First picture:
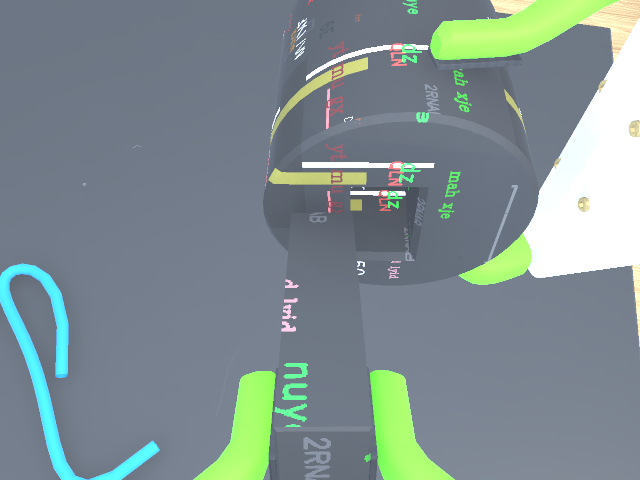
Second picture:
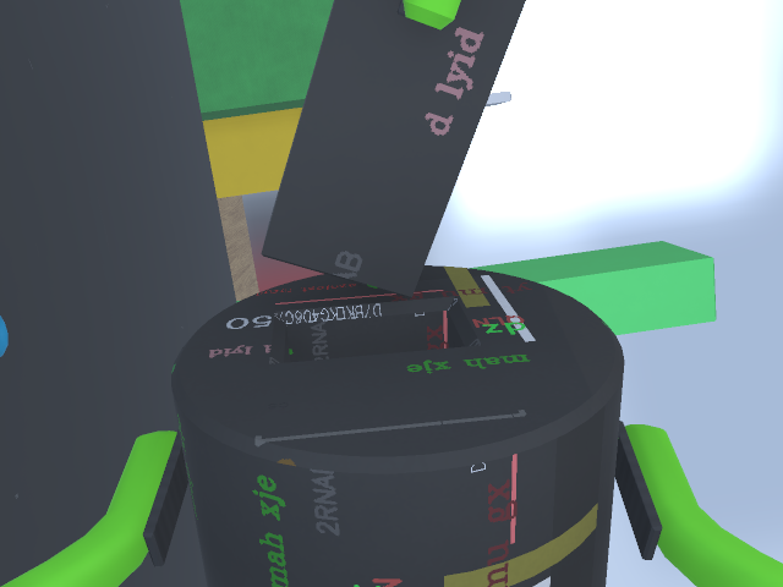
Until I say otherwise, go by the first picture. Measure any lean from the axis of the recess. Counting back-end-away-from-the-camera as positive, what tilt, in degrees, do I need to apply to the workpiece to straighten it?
21 degrees
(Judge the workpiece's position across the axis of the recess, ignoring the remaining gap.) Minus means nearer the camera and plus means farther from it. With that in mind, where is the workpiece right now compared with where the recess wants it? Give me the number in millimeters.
+4.8 mm
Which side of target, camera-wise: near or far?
Far.
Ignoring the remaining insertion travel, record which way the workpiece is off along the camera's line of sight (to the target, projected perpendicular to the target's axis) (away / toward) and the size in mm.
Away, 4.8 mm
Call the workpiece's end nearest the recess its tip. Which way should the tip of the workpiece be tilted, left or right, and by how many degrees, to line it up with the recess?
Right, 3 degrees
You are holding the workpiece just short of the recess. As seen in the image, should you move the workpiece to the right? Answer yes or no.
Yes
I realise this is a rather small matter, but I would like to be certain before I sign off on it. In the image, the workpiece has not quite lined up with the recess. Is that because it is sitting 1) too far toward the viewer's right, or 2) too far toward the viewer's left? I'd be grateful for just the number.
2
